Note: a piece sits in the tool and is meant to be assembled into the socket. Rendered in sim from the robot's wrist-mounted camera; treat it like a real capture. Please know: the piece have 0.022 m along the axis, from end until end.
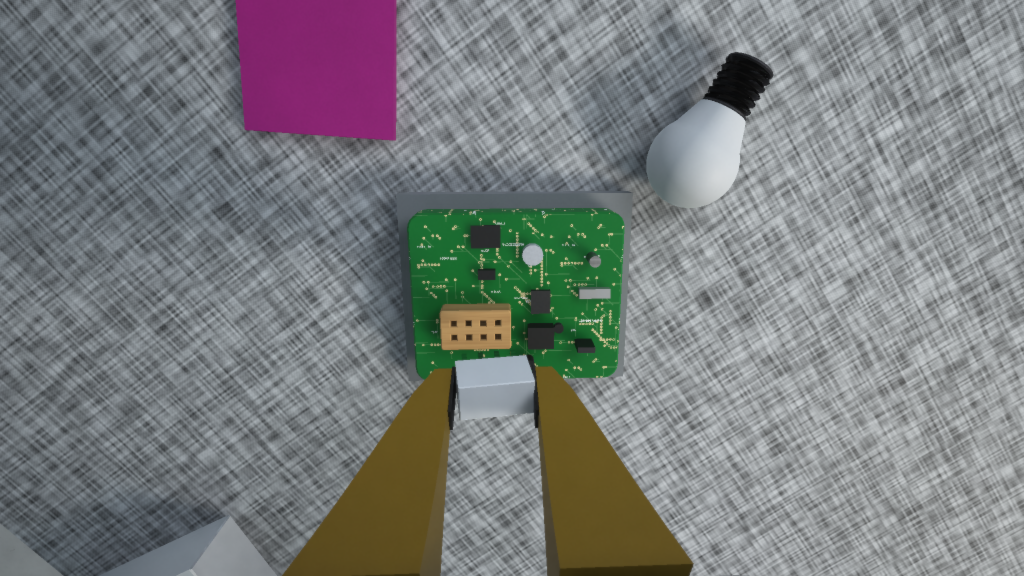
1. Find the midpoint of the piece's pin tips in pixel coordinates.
(488, 360)
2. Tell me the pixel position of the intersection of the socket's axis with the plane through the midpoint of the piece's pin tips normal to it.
(473, 349)
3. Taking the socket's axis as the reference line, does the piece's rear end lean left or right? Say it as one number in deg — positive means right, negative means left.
+9
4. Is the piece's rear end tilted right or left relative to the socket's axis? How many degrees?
9° right
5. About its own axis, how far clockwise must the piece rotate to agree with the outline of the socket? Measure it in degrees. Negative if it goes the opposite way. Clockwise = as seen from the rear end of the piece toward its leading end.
0
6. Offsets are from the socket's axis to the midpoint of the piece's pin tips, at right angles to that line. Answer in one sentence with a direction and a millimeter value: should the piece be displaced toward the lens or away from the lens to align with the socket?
It should be displaced 3.3 mm toward the lens.
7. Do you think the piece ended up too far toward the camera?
No
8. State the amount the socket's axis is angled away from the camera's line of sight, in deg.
20
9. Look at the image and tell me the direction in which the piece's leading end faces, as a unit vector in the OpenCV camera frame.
[-0.18, -0.41, 0.90]
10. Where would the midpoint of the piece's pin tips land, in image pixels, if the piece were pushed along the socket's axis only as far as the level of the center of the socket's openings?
(489, 340)
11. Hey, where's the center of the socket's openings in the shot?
(475, 330)
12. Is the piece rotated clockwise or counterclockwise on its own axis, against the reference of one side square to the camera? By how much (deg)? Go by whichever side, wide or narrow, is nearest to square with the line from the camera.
10° clockwise
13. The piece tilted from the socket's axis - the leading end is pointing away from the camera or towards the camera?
Towards
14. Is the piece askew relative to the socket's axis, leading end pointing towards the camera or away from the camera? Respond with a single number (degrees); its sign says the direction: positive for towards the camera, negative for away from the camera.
+8
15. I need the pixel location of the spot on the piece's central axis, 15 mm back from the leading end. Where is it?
(494, 387)
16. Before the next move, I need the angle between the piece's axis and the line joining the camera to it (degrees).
32
